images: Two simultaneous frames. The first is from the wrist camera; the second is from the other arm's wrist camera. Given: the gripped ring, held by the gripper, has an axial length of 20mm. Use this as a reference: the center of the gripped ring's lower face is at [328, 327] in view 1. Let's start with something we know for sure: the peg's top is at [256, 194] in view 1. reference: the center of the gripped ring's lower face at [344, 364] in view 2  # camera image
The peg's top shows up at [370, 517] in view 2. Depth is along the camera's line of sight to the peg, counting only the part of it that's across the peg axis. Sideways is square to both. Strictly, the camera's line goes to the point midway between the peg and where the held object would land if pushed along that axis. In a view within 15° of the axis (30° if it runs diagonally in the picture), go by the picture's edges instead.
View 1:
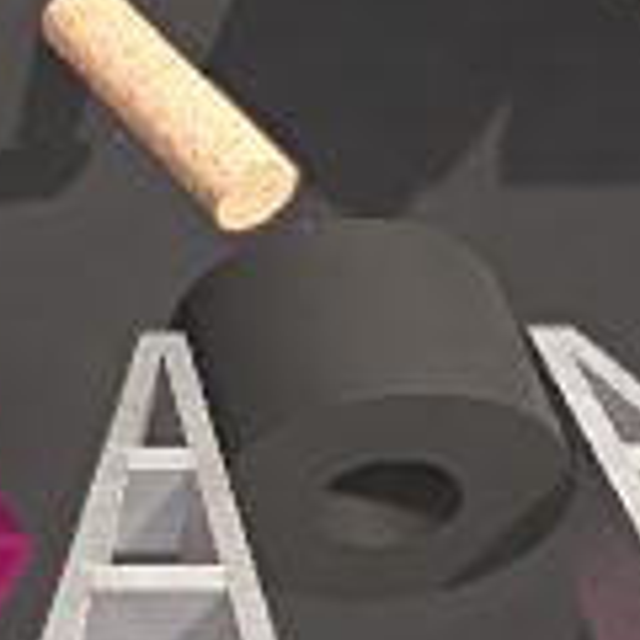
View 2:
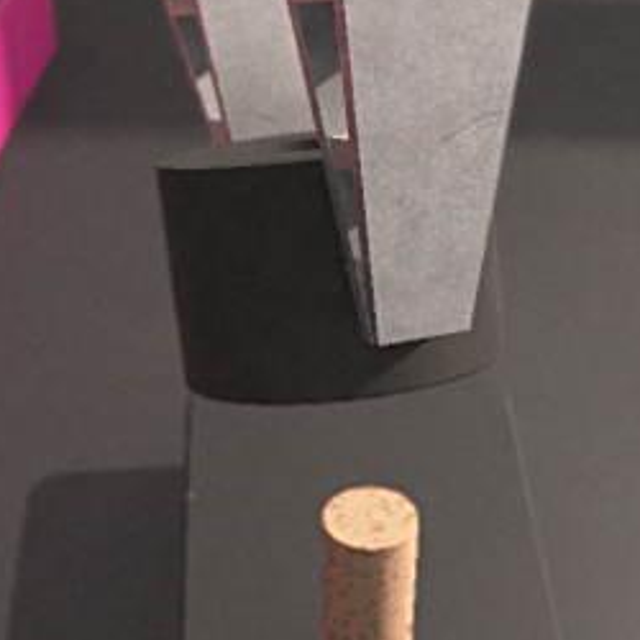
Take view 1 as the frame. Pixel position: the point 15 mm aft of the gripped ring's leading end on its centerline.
[372, 459]
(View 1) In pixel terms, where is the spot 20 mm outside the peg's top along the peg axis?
[394, 334]
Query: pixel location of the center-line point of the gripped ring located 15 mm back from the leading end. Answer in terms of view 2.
[325, 197]
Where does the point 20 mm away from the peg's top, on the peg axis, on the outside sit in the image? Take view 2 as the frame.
[376, 343]
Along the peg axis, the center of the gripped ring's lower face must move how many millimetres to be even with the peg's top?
15.8 mm
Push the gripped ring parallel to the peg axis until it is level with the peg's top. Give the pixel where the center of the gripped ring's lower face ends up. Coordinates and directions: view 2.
[341, 499]
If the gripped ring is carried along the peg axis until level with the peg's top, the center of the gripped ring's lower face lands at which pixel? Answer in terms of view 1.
[224, 217]
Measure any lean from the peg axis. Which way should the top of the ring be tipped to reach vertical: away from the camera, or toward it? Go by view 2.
toward
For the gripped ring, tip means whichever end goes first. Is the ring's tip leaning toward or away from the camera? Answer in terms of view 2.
It's leaning toward the camera.
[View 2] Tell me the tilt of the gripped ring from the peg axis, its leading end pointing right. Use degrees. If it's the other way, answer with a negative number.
7.6
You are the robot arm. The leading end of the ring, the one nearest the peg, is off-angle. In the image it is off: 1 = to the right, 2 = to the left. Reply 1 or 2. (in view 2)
1
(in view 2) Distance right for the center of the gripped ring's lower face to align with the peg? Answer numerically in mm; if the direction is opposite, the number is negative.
2.8
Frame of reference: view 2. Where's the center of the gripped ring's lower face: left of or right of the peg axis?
Left
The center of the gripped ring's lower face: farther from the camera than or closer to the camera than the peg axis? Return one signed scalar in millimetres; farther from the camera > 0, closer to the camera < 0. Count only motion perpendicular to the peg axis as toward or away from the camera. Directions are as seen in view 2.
2.6
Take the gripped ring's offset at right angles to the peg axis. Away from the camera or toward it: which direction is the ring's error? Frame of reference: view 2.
Away from the camera.
